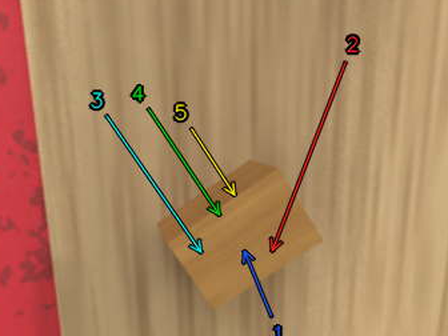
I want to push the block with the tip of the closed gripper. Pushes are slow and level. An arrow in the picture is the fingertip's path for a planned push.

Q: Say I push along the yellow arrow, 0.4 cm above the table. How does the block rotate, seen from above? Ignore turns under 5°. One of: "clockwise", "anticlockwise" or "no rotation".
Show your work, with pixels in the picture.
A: The push goes from (191, 128) to (234, 194).
In the picture, it goes mostly down.
The center of mass is at (232, 231). Projected to the push's height, it's at (225, 225).
The push's line passes right of the center of mass.
Pushing down, right of the center of mass, turns it clockwise.
Answer: clockwise
